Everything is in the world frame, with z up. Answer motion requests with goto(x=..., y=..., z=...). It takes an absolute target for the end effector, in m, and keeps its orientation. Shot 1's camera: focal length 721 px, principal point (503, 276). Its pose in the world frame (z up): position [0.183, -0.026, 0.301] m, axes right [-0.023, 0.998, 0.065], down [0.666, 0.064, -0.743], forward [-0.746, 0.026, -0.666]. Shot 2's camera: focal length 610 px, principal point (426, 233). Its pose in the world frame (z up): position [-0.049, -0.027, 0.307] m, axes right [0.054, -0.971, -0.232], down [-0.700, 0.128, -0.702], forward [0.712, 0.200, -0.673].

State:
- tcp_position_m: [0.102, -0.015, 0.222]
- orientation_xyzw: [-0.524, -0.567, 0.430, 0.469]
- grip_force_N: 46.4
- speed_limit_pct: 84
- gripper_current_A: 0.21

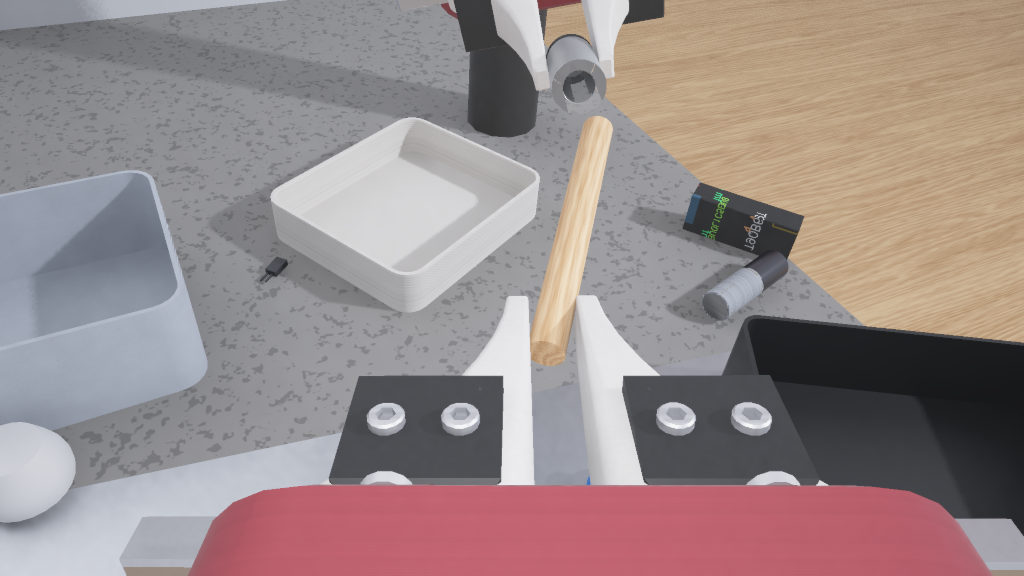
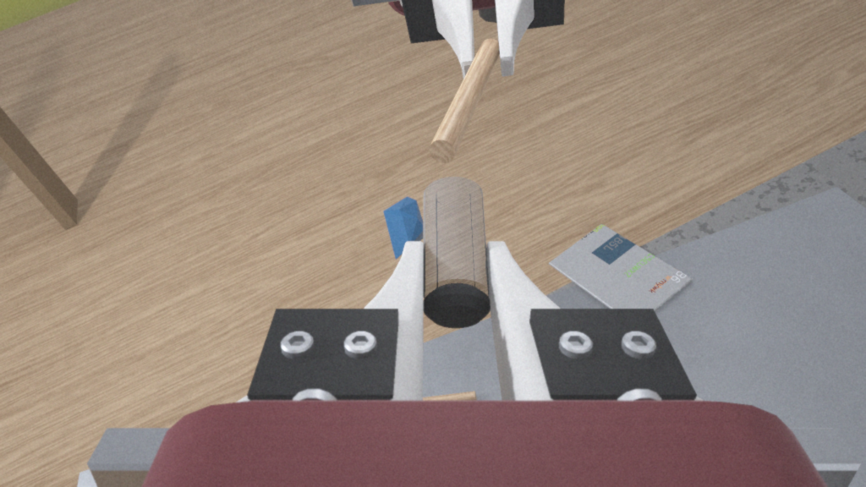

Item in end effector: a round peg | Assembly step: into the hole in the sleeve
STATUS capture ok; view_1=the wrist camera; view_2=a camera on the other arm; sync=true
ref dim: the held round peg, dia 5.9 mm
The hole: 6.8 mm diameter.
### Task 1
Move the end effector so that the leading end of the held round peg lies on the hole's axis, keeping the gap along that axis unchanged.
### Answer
goto(x=0.101, y=-0.018, z=0.226)
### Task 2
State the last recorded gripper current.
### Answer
0.21 A
